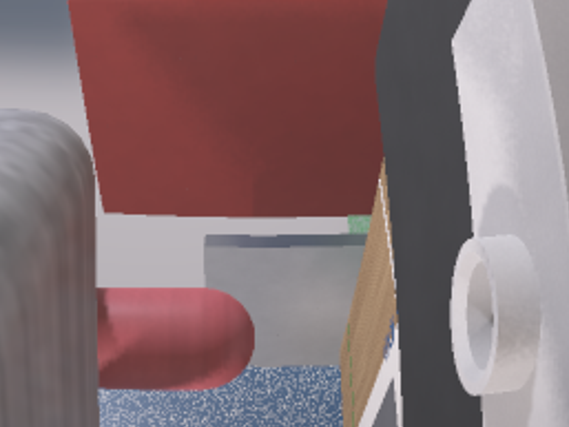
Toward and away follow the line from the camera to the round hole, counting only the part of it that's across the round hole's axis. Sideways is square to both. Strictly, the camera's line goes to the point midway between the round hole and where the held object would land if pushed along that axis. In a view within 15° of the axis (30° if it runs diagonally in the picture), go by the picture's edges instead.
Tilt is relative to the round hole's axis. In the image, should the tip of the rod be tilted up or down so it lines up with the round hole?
down
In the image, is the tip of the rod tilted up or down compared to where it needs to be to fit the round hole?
up
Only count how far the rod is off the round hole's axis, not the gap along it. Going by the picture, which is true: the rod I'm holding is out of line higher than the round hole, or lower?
lower
